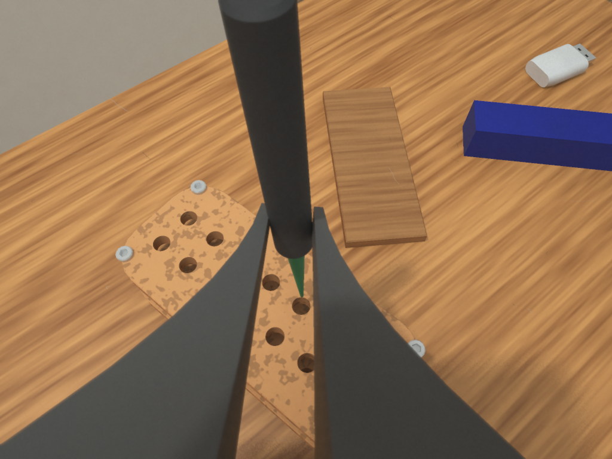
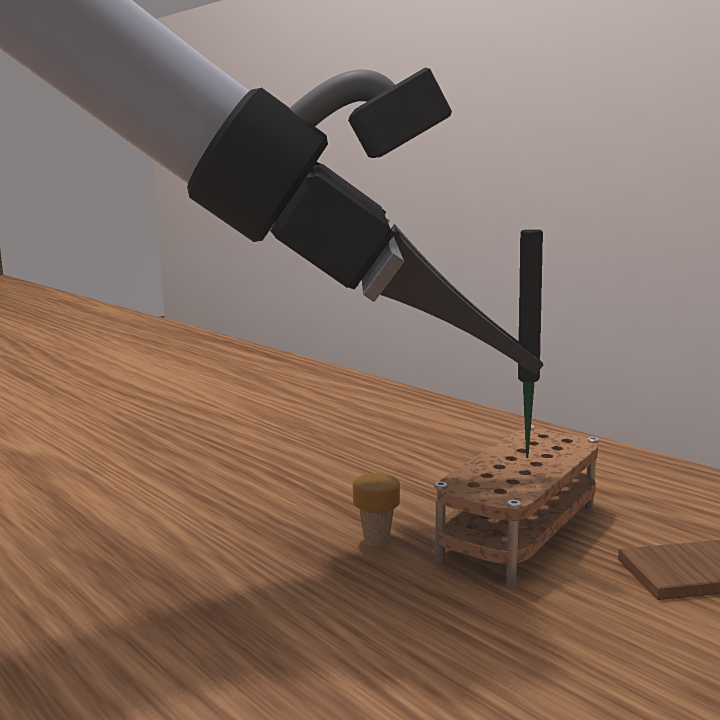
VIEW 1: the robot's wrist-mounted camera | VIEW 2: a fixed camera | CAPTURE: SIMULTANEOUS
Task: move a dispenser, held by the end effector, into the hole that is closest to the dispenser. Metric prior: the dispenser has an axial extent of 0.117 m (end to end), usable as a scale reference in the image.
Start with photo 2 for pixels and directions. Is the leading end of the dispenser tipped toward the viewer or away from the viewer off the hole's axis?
toward
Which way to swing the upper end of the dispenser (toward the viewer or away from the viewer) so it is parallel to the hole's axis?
toward
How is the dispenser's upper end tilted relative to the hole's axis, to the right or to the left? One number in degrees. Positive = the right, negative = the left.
-1
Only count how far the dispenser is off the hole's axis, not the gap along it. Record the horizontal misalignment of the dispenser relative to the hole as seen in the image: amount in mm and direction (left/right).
0.8 mm right
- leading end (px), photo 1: (301, 295)
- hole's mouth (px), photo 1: (301, 305)
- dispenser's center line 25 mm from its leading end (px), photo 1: (297, 266)
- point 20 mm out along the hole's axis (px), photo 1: (301, 285)
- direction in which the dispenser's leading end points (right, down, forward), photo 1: [0.05, 0.48, 0.88]
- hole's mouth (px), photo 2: (525, 472)
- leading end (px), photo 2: (527, 457)
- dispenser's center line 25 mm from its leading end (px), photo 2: (528, 410)
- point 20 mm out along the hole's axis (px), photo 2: (526, 436)
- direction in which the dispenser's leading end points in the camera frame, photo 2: [0.02, 0.98, 0.19]
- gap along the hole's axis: 0.84 cm
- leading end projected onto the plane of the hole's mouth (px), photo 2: (526, 472)
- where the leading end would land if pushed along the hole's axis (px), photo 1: (301, 303)
